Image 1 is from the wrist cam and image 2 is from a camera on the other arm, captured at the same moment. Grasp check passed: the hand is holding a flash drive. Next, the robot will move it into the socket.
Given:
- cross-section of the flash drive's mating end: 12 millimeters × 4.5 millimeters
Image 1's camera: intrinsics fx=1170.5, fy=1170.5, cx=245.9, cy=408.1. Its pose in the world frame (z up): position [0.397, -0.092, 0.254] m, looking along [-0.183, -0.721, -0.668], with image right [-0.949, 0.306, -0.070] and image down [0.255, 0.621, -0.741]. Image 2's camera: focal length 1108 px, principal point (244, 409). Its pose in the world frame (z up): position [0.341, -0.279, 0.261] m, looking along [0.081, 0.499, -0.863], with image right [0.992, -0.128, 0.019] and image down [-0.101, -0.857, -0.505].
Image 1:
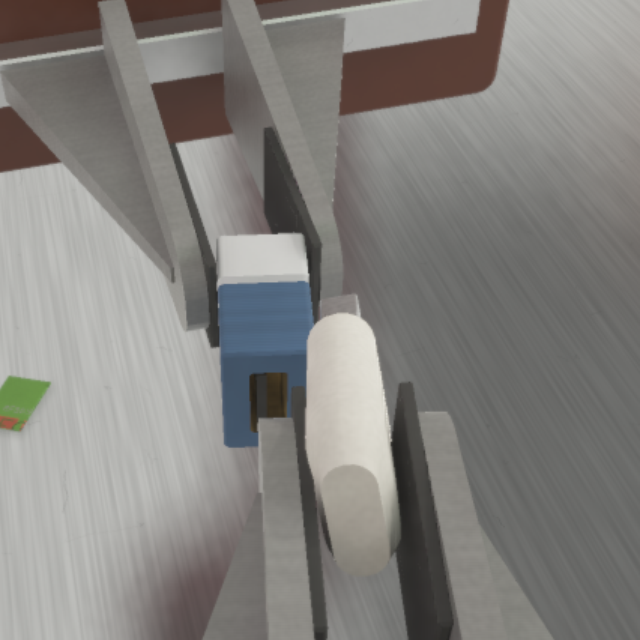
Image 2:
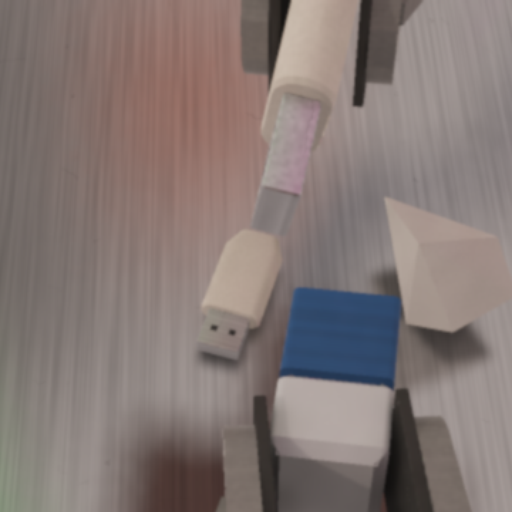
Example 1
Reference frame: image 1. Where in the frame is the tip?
(346, 340)

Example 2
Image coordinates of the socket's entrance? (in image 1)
(268, 403)

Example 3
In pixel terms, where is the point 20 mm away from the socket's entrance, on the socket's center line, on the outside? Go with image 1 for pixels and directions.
(277, 526)

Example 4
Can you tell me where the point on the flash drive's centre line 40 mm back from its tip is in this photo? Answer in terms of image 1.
(355, 511)

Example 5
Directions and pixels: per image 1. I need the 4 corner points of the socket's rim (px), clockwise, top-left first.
(249, 373), (288, 372), (286, 431), (250, 432)

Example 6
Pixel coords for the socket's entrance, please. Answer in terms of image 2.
(342, 348)

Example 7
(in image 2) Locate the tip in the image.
(274, 213)

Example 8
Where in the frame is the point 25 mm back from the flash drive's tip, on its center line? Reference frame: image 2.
(317, 25)

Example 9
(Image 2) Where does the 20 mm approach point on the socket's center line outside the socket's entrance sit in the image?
(356, 239)

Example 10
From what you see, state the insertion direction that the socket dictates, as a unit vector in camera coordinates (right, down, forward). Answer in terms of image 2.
[-0.15, 0.76, -0.63]

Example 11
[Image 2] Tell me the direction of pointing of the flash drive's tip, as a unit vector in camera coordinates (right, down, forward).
[-0.22, 0.95, -0.24]

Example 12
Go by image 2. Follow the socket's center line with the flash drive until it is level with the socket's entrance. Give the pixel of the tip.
(269, 238)

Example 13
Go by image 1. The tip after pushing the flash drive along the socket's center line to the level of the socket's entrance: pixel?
(343, 315)

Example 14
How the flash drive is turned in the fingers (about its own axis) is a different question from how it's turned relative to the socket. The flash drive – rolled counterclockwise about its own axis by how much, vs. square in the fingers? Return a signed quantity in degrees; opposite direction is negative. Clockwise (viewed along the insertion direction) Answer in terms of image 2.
+10.0

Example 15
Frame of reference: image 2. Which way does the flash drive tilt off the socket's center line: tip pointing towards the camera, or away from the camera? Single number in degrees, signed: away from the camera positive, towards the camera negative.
+24.8

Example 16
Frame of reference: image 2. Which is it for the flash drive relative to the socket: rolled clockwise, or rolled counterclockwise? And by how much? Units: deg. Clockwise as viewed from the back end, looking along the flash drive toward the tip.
counterclockwise, 11.1 degrees

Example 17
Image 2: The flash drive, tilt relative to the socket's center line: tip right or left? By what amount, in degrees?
left, 3.1 degrees

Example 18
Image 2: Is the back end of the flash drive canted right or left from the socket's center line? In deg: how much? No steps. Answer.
right, 3.1 degrees

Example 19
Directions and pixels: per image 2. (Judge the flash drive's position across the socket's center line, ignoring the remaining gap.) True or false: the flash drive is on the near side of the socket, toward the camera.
True

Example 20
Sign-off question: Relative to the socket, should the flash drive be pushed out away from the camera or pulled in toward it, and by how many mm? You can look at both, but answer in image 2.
Out away from the camera, 15.9 mm

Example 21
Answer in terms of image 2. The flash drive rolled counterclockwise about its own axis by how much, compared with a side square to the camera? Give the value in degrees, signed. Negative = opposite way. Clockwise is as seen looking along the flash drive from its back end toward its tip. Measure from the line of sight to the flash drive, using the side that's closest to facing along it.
+1.9
